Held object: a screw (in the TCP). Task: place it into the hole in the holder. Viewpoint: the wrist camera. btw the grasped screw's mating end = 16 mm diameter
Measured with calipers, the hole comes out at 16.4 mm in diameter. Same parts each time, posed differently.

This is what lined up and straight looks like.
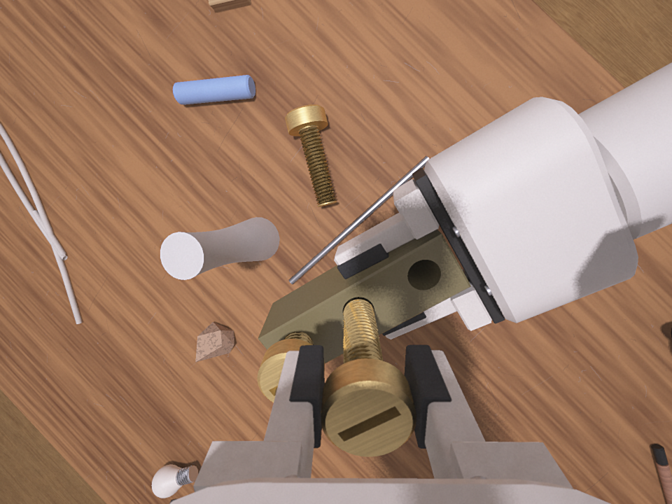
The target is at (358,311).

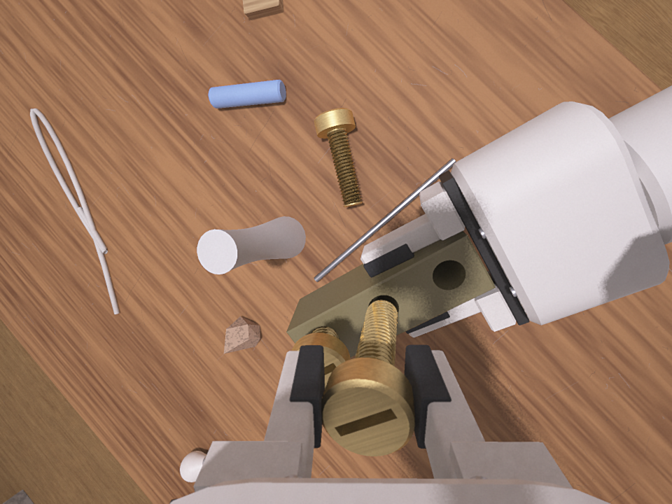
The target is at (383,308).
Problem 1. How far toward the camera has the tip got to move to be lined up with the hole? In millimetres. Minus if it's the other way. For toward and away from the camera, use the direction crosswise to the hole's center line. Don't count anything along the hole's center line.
-1.8
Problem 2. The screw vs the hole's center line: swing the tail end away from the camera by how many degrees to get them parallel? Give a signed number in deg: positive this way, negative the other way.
1
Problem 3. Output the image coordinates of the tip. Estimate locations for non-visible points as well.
(382,313)
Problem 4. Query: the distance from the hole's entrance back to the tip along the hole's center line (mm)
7.9 mm

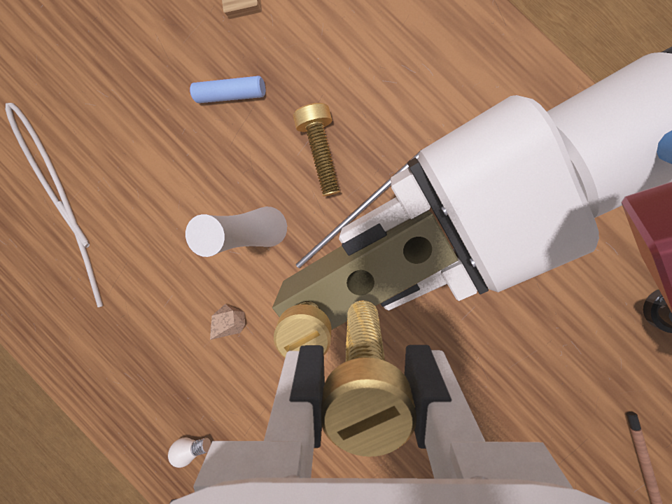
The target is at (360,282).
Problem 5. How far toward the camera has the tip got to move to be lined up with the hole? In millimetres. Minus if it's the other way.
4.2
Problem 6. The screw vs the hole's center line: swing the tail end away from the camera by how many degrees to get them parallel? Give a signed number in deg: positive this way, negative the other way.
1
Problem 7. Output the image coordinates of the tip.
(362,313)
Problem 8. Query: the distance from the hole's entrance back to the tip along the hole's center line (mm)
28.6 mm

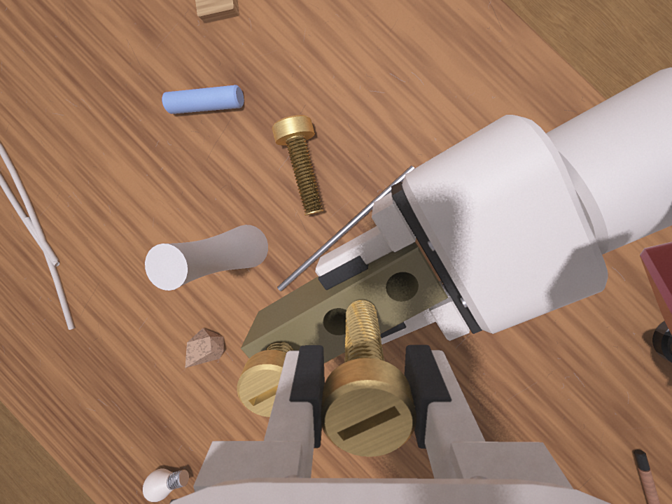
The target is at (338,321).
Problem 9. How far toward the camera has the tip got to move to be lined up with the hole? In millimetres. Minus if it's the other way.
-6.0
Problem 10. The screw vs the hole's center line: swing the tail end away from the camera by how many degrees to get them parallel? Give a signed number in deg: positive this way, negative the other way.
1
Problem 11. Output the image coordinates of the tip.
(361,313)
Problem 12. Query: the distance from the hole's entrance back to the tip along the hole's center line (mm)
2.0 mm

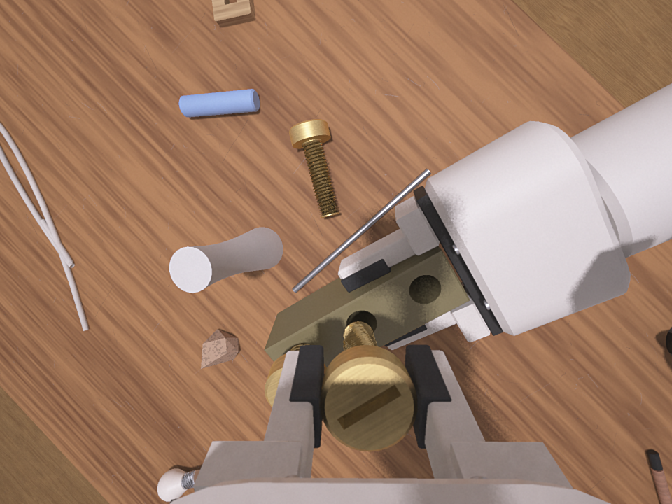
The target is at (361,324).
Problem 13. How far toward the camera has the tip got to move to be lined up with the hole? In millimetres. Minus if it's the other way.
2.8
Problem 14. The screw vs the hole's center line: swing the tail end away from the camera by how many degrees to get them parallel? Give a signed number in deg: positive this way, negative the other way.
15
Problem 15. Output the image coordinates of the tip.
(358,335)
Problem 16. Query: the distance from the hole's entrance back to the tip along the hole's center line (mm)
6.7 mm

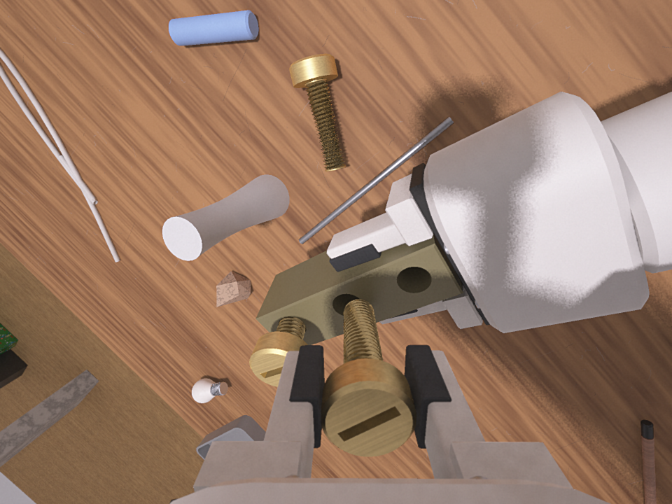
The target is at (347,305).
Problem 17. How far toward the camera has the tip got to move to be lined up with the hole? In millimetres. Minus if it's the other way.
-1.1
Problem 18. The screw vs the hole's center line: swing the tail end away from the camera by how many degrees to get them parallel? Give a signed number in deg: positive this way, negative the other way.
16
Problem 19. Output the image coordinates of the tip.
(358,312)
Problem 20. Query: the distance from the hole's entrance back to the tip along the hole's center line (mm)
4.8 mm

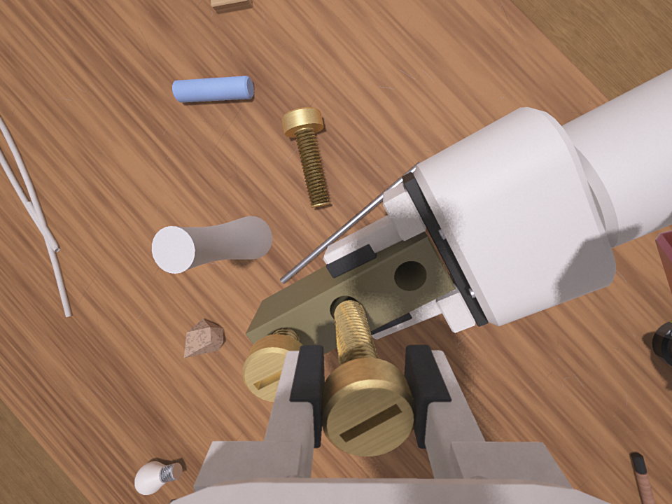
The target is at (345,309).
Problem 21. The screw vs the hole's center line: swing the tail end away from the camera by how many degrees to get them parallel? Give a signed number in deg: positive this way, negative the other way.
0
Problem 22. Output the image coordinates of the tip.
(349,313)
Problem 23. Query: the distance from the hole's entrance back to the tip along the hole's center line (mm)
3.9 mm

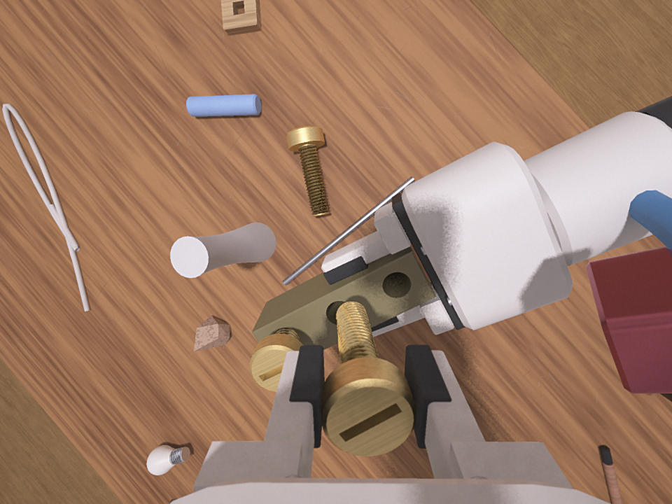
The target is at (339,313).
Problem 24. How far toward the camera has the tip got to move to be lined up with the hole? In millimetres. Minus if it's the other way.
-13.5
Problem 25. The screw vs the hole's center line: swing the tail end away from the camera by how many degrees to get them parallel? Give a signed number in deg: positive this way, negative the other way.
1
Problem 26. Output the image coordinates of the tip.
(351,314)
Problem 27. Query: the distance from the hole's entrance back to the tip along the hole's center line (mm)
25.1 mm
